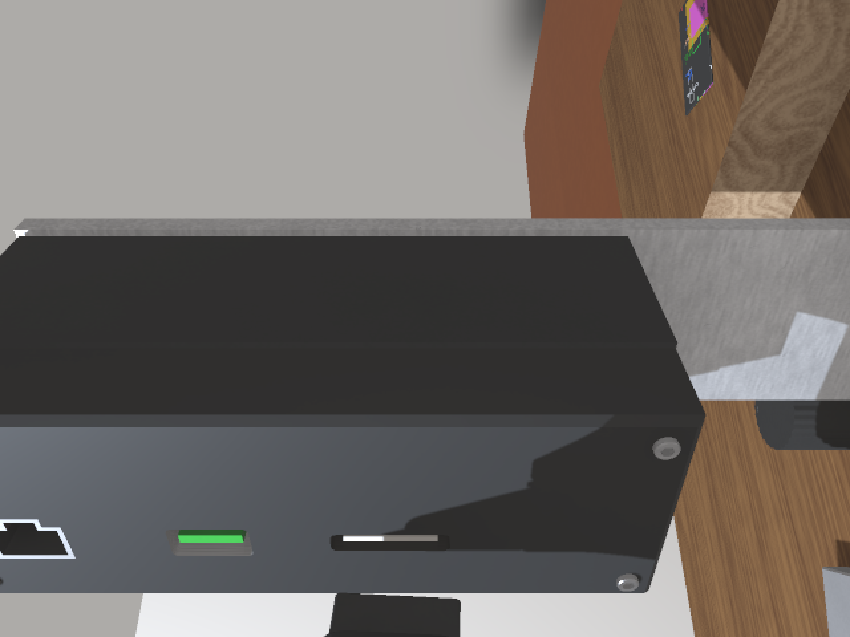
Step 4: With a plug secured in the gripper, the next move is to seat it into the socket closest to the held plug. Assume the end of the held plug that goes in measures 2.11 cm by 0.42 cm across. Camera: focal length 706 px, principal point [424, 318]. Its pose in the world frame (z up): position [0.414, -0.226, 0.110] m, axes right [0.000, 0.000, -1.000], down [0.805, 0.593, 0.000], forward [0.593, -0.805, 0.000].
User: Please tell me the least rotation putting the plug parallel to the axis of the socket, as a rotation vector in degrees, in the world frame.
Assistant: [-3, 0, 1]
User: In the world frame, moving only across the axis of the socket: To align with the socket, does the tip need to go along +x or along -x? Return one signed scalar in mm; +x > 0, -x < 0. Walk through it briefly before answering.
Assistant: Move right ≈ -1.7 mm, along [0.05, 0.00, -1.00]
Move to the far side ≈ -2.0 mm, along [1.00, 0.00, 0.05]
x: -1.7 × 0.05 + -2.0 × 1.0 = -2.1 mm
Final answer: -2.1
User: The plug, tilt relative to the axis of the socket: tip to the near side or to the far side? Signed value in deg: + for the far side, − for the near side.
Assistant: -1
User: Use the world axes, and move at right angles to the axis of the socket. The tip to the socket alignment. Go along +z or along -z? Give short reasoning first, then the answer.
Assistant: Move right ≈ -1.7 mm, along [0.05, 0.00, -1.00]
Move to the far side ≈ -2.0 mm, along [1.00, 0.00, 0.05]
z: -1.7 × -1.0 + -2.0 × 0.05 = 1.6 mm
Final answer: +z
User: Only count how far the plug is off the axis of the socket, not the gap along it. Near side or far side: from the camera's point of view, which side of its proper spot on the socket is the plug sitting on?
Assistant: Far side
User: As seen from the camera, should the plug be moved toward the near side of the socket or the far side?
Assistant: near
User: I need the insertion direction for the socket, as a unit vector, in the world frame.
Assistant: [0.00, -1.00, 0.00]
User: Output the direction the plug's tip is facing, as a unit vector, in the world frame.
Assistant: [-0.01, -1.00, -0.06]
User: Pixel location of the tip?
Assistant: [397, 601]
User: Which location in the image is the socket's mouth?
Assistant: [390, 543]
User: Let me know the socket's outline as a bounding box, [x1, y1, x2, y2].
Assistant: [330, 535, 450, 550]
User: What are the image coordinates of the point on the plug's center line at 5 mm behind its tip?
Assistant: [395, 629]
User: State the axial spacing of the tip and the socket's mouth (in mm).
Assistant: 10.1 mm
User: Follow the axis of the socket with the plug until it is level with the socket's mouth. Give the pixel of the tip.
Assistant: [399, 550]
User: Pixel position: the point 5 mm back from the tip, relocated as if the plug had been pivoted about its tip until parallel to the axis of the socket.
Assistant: [397, 629]
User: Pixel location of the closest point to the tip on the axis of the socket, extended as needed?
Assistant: [387, 594]
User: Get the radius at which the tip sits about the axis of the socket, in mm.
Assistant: 2.7 mm
